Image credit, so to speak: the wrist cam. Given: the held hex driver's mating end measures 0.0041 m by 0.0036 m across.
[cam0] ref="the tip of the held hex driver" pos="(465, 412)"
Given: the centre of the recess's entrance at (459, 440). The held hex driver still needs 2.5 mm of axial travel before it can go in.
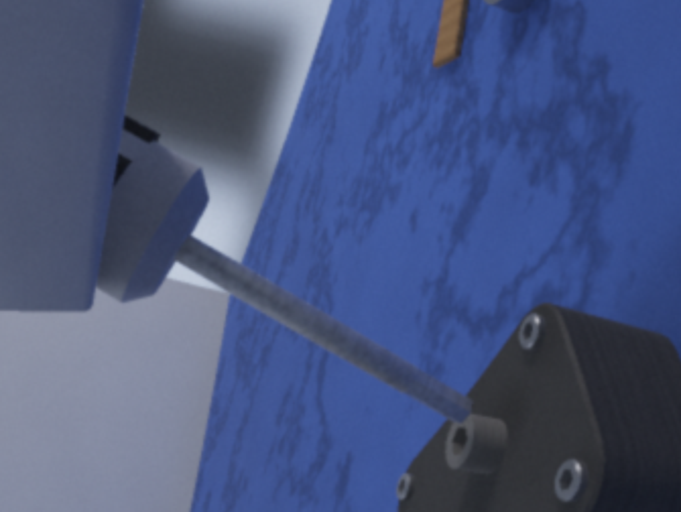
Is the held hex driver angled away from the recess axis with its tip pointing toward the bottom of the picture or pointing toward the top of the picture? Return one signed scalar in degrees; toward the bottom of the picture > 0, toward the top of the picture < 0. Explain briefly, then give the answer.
Tip at (465, 412)
50 mm back along its center line: (156, 232)
If it were straight, that would be at (114, 329)
The difference has a component of 105.3 px toward the top of the picture
At about 7.6 px/mm, that's 105.3 / 7.6 = 13.9 mm
Its rear end leans asin(13.9 / 50) = 16° that way, so its tip points toward the bottom of the picture
=> 16
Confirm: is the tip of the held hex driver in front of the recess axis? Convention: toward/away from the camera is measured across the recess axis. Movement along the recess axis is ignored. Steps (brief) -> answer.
Tip at (465, 412), recess at (459, 440)
Gap along the axis ≈ 2.5 mm
Pushed straight in, it lands at (479, 415)
Its miss has a component of 14.3 px toward the viewer
Scale that way ≈ 3.18 px/mm
Offset = 14.3 / 3.18 = 4.5 mm
=> Yes
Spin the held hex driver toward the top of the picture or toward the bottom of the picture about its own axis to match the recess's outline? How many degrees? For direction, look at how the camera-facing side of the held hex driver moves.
Hard to tell from this view: somewhere between 15 degrees up and 17 degrees down. A closer look or another angle would help.
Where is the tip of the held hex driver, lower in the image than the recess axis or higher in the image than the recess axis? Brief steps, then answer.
Tip at (465, 412), recess at (459, 440)
Gap along the axis ≈ 2.5 mm
Pushed straight in, it lands at (479, 415)
Its miss has a component of 28.6 px toward the top of the picture
Scale that way ≈ 6.99 px/mm
Offset = 28.6 / 6.99 = 4.1 mm
=> Higher
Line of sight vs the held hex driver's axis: 65 degrees
